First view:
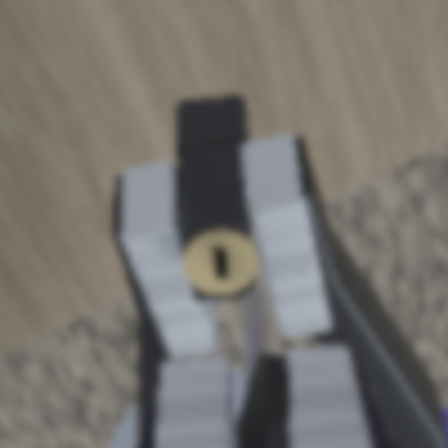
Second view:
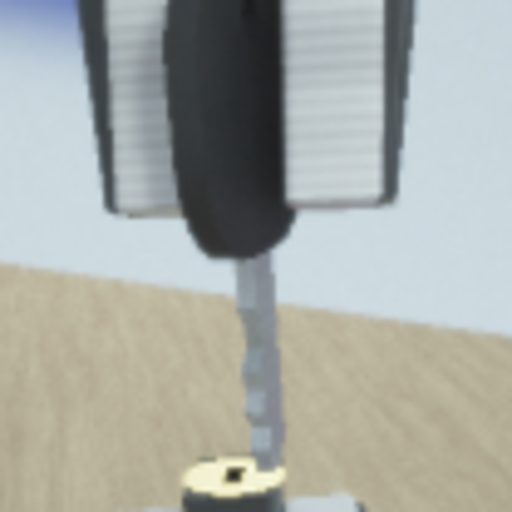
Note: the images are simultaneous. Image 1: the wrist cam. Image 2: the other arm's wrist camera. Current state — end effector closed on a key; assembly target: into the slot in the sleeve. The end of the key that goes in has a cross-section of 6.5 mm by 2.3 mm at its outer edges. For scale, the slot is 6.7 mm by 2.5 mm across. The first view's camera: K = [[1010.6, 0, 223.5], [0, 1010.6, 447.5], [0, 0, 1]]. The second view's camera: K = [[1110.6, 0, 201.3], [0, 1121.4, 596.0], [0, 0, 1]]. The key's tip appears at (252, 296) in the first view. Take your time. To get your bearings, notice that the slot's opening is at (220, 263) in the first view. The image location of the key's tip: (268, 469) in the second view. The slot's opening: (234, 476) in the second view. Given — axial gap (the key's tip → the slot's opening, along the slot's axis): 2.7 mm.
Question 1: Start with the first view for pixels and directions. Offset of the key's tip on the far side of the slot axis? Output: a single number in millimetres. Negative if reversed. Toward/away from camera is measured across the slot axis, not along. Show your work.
The first view: tip at (252, 296), slot at (220, 263)
The second view: tip at (268, 469), slot at (234, 476)
Let g be the gap along the axis, d the offset away from the first view's camera, and s the offset to the right in the first view
s ≈ 4.9 mm
In the first view it looks 5.7 mm out along the axis: 0.57 g + 0.82 d - 0.02 s = 5.7
In the second view it looks 0.5 mm out along the axis: 0.94 g - 0.33 d - 0.05 s = 0.5
Solving: g = 2.6 mm, d = 5.2 mm
So: 5.2

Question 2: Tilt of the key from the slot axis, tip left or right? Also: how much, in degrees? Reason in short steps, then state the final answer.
Tip at (252, 296)
30 mm back along its center line: (255, 420)
If it were straight, that would be at (263, 419)
The difference has a component of 7.4 px left
At about 6.78 px/mm, that's 7.4 / 6.78 = 1.1 mm
Its back end leans asin(1.1 / 30) = 2° that way, so its tip points right
So: right, 2 degrees

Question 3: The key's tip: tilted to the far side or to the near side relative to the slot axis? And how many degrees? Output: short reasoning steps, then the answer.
If it were straight, the key would be seen about 37° from end-on
It's seen about 37° from end-on
Its back end leans 37 - 37 = 0°
So: 0 degrees
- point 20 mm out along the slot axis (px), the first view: (224, 339)
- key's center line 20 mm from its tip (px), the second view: (255, 295)
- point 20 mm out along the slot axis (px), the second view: (225, 310)
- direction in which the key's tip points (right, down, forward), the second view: [0.10, 0.90, 0.43]
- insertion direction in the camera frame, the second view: [0.06, 0.90, 0.44]
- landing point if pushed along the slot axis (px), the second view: (269, 491)
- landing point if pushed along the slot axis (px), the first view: (251, 286)
